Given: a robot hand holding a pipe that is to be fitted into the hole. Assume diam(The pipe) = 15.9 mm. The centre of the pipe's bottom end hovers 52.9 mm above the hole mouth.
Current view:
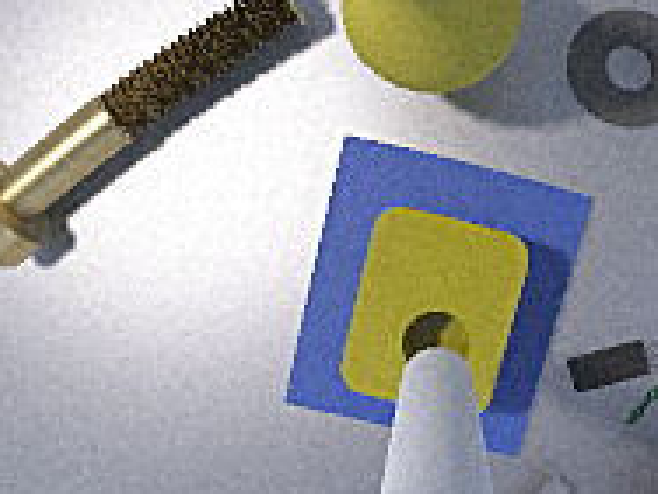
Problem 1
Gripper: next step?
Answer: It's lined up and straight, so slide it straight in.
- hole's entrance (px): (436,344)
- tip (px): (437,382)
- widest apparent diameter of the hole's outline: 68 px
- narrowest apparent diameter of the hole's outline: 66 px
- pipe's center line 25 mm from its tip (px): (437,409)
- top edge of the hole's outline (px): (436,311)
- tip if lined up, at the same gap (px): (436,384)
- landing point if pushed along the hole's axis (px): (437,342)
